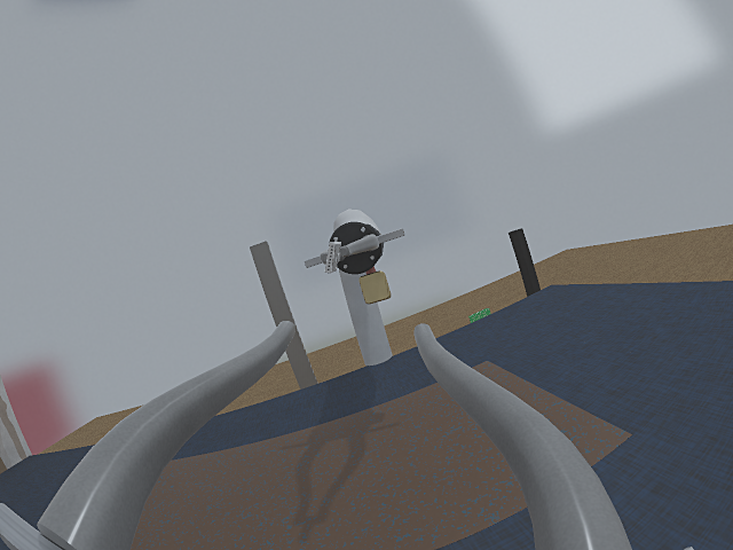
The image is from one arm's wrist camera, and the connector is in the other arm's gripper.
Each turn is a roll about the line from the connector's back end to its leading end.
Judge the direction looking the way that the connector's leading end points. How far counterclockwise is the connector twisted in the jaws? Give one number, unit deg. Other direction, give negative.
29
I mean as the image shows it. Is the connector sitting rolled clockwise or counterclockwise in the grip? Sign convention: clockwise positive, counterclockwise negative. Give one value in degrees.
29
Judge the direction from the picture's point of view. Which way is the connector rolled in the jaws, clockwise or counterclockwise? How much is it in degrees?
Clockwise, 29°
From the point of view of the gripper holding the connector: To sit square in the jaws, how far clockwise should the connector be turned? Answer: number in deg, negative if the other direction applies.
29
